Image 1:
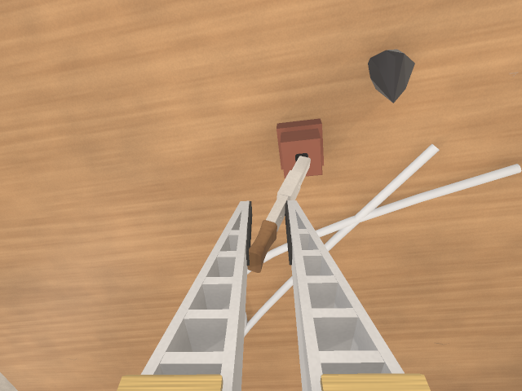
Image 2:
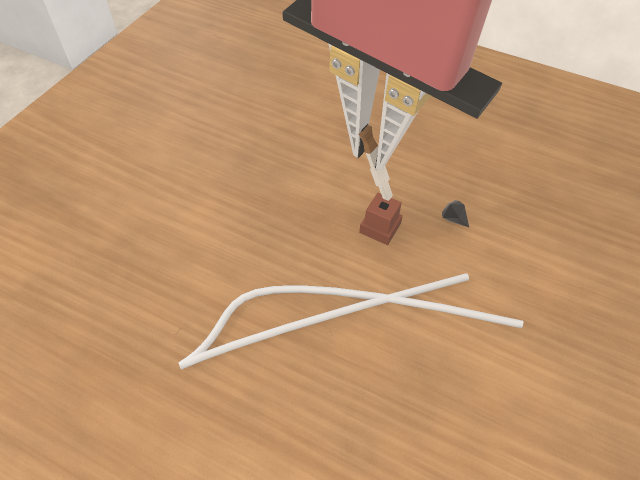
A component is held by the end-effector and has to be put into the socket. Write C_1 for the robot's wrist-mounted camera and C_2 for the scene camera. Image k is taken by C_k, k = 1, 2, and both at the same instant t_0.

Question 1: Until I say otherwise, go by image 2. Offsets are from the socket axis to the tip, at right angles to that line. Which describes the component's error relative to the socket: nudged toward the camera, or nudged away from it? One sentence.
It's nudged away from the camera.
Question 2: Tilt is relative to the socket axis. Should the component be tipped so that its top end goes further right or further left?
right
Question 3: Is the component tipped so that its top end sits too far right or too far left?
left
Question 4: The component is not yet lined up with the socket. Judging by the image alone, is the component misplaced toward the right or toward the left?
Toward the right
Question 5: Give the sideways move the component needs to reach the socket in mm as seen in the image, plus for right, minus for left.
-1 mm
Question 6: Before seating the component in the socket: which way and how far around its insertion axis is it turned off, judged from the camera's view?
clockwise 12°
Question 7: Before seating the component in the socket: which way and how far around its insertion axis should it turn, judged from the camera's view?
counterclockwise 12°
